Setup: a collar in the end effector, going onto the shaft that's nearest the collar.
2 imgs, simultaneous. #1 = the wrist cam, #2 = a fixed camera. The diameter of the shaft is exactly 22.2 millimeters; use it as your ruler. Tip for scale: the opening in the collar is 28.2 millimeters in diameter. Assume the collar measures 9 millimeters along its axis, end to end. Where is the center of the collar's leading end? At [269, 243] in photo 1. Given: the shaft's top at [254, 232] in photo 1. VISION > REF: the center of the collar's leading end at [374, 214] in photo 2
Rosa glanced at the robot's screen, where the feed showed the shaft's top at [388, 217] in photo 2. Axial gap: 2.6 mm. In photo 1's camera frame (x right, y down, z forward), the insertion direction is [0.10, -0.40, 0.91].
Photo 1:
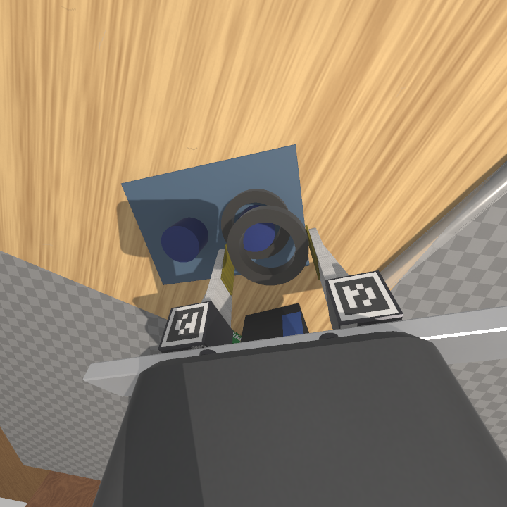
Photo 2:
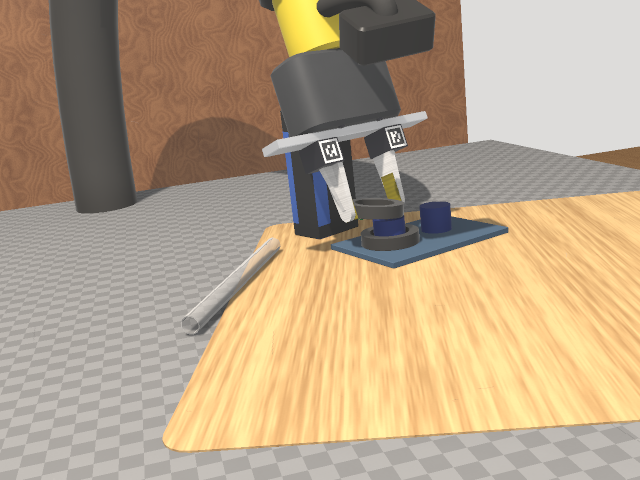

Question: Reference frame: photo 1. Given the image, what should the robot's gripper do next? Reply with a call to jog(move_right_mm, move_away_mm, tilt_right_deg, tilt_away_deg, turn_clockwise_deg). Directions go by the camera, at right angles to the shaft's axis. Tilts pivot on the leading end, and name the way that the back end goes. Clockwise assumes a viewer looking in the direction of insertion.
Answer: jog(-8.8, -3.8, 7, -2, 0)
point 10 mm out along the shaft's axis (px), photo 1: [252, 239]
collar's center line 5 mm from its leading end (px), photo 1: [267, 247]
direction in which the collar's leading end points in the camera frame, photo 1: [0.22, -0.40, 0.89]
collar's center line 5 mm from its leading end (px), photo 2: [374, 207]
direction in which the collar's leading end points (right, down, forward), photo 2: [0.00, 0.98, 0.21]
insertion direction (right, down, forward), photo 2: [0.11, 0.96, 0.26]
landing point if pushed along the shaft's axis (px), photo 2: [374, 218]
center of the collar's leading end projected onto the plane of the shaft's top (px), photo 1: [269, 242]

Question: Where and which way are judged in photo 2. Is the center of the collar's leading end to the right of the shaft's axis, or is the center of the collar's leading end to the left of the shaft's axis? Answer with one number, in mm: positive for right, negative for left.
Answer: -9.5

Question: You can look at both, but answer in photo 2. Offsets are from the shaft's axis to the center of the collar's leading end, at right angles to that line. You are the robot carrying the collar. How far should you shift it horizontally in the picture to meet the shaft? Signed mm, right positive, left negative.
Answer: +9.5 mm
